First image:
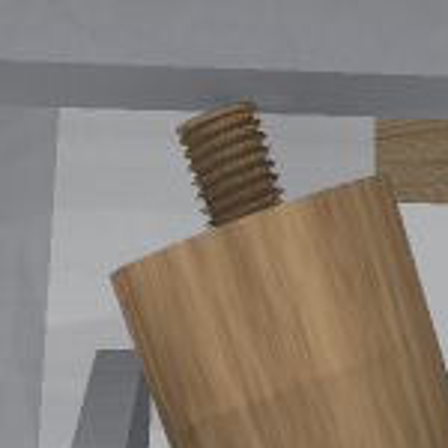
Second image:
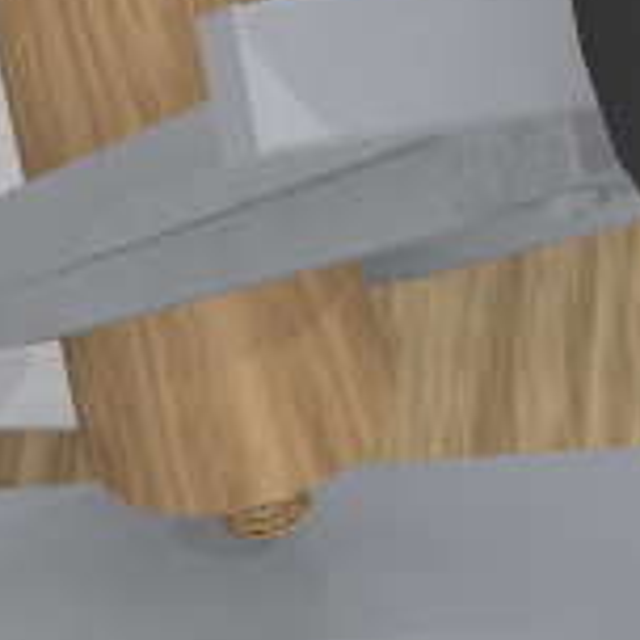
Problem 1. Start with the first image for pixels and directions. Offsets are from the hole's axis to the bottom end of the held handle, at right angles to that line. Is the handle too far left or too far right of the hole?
left
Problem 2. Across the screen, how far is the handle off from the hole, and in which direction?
4 mm to the left
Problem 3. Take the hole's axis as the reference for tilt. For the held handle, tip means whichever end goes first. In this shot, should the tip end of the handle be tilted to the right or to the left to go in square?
It should be tilted to the right.
